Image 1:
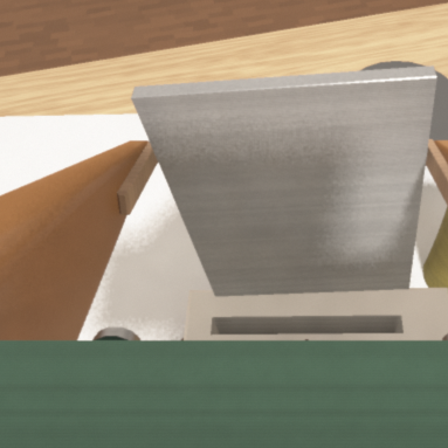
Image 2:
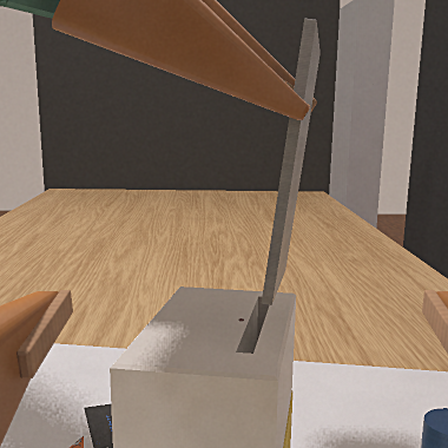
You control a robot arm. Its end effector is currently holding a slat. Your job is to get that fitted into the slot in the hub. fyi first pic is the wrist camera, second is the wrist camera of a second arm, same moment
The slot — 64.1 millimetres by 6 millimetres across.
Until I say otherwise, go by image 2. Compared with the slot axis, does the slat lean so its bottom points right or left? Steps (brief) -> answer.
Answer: Bottom at [274, 285]
50 mm back along its center line: [296, 148]
If it were straight, that would be at [279, 147]
The difference has a component of 16.7 px right
At about 2.85 px/mm, that's 16.7 / 2.85 = 5.9 mm
Its tail end leans asin(5.9 / 50) = 7° that way, so its bottom points left
Answer: left
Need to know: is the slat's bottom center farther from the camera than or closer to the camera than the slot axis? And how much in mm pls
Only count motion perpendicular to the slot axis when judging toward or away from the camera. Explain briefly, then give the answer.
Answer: Image 2: bottom at [274, 285], slot at [256, 321]
Image 1: bottom at [310, 288], slot at [306, 324]
Let g be the gap along the axis, d the offset away from image 2's camera, and s the offset to the right in image 2
s ≈ 6.6 mm
In image 2 it looks 13.6 mm out along the axis: 0.94 g + 0.33 d = 13.6
In image 1 it looks 1.5 mm across the axis (right is positive): -0.99 d - 0.1 s = 1.5
Solving: g = 15.2 mm, d = -2.2 mm
Answer: 2.2 mm closer
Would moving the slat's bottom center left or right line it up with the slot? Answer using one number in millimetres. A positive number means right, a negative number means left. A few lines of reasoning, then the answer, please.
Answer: Bottom at [274, 285], slot at [256, 321]
Gap along the axis ≈ 15.3 mm
Pushed straight in, it lands at [273, 323]
Its miss has a component of 17.4 px right
Scale that way ≈ 2.64 px/mm
Offset = 17.4 / 2.64 = 6.6 mm
Answer: -6.6
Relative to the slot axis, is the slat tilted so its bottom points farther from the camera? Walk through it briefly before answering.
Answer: If it were straight, the slat would be seen about 74° from end-on
It's seen about 78° from end-on
Its tail end leans 78 - 74 = 4° farther from the camera, so its bottom points closer to the camera
Answer: no
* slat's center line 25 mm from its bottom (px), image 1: [304, 246]
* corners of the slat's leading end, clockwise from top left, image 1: [216, 286], [407, 279], [409, 289], [215, 297]
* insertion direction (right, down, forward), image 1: [0.03, 0.61, 0.80]
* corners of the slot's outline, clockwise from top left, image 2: [258, 296], [272, 297], [253, 353], [235, 352]
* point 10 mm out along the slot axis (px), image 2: [256, 296]
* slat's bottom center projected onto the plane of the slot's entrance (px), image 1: [310, 304]
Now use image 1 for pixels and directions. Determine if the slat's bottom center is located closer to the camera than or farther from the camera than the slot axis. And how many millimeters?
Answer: 6.8 mm farther
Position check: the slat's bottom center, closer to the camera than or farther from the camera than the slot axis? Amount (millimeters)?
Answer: 6.8 mm farther
